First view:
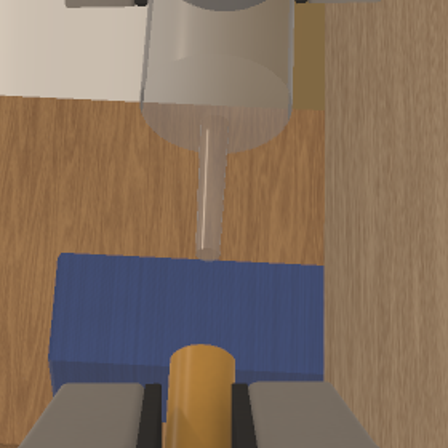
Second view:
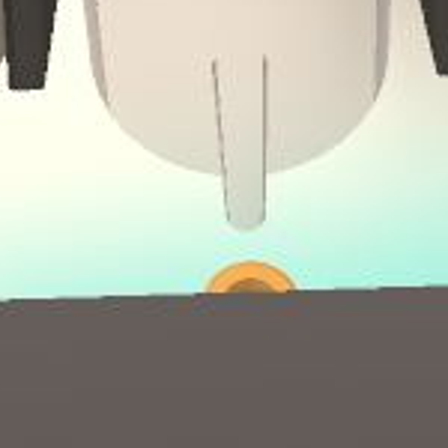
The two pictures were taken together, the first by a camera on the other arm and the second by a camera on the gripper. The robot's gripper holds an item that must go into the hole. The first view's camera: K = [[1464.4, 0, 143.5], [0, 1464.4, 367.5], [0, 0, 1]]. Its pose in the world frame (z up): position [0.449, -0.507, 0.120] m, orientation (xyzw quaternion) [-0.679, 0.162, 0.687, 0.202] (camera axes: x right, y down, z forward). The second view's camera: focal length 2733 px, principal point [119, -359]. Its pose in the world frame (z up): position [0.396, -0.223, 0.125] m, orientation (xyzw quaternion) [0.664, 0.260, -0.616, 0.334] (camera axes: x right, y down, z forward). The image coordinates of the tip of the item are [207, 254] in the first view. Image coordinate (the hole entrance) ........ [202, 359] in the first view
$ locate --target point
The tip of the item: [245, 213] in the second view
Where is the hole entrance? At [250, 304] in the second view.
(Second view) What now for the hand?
It's lined up and straight, so slide it straight in.
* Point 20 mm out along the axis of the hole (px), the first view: [210, 222]
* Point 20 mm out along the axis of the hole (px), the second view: [245, 178]
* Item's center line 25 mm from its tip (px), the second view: [238, 33]
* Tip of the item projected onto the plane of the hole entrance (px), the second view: [249, 305]
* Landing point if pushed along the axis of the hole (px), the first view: [202, 358]
